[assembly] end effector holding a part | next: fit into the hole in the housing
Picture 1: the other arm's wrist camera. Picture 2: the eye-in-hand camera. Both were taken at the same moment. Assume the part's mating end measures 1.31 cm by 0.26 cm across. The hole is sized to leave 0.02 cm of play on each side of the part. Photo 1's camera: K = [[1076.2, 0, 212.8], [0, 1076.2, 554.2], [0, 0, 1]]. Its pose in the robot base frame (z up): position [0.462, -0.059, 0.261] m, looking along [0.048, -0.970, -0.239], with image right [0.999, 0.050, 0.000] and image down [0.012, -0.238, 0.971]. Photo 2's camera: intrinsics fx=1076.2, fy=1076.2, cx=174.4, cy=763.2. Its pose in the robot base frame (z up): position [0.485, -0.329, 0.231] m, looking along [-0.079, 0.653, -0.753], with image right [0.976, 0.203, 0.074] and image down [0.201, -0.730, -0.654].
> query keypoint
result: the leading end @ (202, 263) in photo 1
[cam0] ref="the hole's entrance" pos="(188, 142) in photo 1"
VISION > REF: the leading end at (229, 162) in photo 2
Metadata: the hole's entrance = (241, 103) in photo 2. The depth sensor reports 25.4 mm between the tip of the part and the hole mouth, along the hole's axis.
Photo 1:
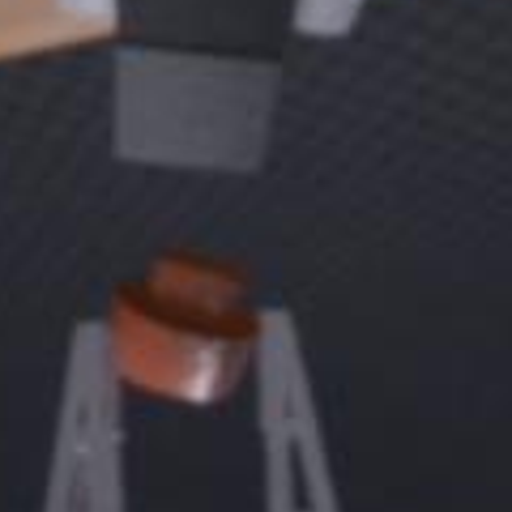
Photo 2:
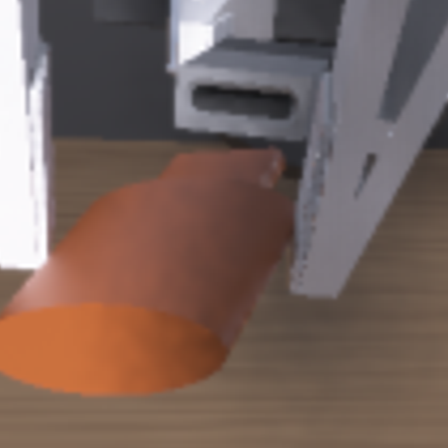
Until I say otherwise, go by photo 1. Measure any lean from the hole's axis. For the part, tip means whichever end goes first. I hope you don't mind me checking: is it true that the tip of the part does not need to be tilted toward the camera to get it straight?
Yes

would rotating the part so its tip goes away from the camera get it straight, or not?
yes

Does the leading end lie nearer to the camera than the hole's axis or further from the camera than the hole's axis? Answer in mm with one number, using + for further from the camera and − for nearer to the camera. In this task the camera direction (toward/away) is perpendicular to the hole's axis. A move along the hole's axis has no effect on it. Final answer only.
2.1

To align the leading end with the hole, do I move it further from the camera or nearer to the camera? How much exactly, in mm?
Nearer, 2.1 mm

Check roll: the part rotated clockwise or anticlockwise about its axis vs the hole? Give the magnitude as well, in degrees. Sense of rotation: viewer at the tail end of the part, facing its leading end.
Anticlockwise, 10°

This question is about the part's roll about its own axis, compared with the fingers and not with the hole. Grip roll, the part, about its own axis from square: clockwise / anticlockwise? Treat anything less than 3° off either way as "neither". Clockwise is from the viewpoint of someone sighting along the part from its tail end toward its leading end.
Anticlockwise

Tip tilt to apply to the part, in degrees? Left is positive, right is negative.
+4°

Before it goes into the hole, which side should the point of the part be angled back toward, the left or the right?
It should be angled back toward the left.

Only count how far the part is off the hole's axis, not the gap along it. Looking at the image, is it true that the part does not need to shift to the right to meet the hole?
Yes
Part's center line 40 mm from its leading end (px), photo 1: (170, 365)
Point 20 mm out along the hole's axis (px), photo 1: (177, 247)
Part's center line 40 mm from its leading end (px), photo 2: (108, 336)
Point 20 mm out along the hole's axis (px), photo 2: (208, 131)
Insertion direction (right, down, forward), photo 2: [0.24, -0.62, 0.75]
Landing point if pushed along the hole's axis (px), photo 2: (267, 122)
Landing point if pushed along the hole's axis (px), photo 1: (220, 132)
